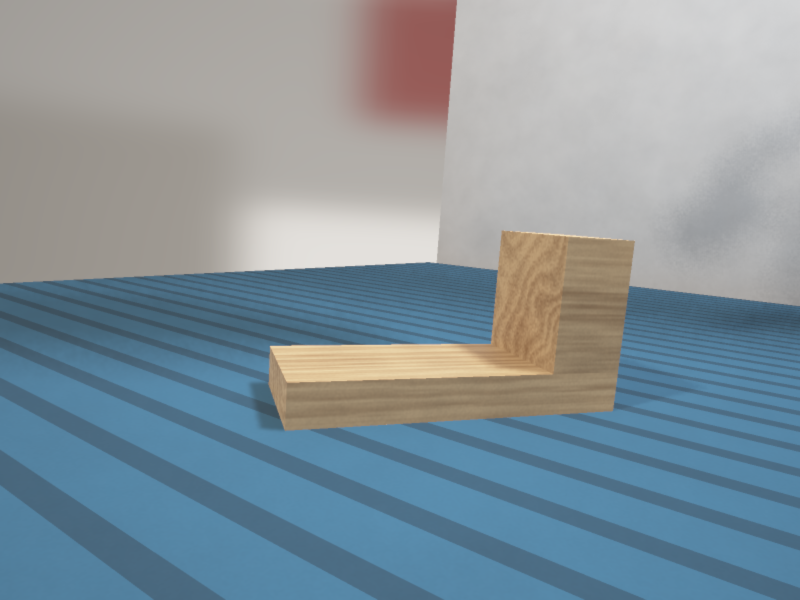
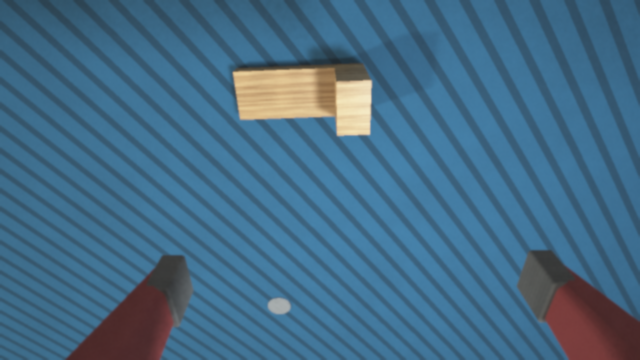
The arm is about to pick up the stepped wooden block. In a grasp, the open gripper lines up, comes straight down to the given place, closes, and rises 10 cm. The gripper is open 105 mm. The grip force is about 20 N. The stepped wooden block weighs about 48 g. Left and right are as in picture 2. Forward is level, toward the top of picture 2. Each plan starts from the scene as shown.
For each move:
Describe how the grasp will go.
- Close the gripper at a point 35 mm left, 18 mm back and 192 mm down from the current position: A finger hits the stepped wooden block on the way in.
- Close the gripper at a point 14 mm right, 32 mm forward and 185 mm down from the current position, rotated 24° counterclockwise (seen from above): A finger catches its edge, and pushes it aside.
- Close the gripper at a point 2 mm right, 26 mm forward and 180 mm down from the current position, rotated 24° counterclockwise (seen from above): It slips out as the fingers close.
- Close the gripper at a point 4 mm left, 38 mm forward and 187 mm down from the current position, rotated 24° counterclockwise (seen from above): The fingers miss it, and close on air.
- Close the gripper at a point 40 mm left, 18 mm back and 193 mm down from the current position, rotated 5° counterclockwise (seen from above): A finger hits the stepped wooden block on the way in.
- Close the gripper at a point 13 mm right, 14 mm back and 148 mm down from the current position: The fingers miss it, and close on air.
